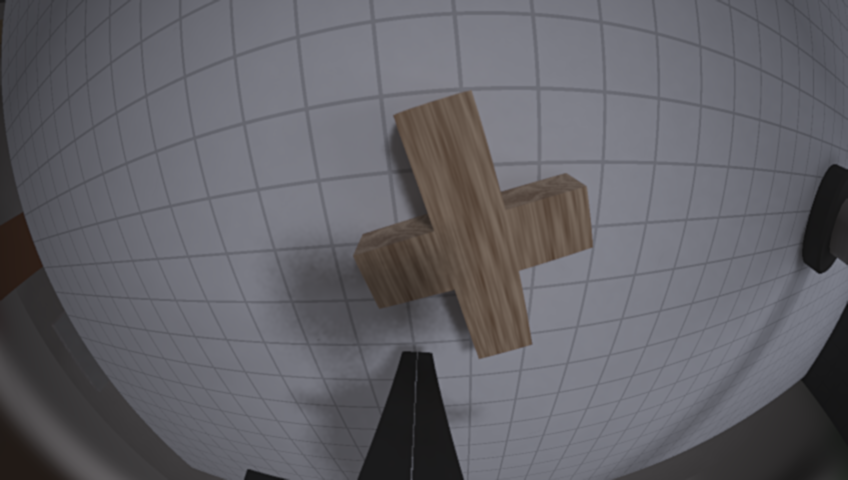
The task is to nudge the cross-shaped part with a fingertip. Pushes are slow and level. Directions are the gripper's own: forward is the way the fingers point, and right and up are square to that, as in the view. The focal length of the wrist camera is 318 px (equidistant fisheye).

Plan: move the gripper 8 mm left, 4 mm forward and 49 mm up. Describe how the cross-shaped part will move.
It slides, and turns clockwise by about 25° (seen from above).
